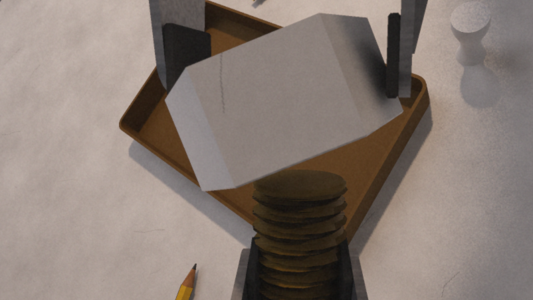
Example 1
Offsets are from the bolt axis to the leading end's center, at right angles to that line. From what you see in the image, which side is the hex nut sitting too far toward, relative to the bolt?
The right
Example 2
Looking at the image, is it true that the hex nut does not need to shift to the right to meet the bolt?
Yes
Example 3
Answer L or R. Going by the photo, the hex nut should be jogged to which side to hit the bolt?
L
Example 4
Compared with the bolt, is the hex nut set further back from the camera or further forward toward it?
Further forward
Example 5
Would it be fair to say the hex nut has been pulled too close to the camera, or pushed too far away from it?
pulled
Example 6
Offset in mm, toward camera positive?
15.5 mm
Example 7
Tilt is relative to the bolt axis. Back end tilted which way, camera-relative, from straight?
Away from the camera.
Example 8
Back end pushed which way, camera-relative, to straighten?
Toward the camera.
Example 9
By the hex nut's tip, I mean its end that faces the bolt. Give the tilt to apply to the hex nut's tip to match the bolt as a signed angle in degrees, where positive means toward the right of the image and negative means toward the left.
-22°
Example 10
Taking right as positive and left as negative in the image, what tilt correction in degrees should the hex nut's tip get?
-22°
